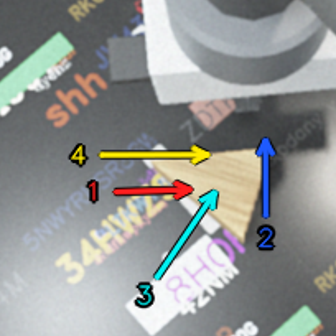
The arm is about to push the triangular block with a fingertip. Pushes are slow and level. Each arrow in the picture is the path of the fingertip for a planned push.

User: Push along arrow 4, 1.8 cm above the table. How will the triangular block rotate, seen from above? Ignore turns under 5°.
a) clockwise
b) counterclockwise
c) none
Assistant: c
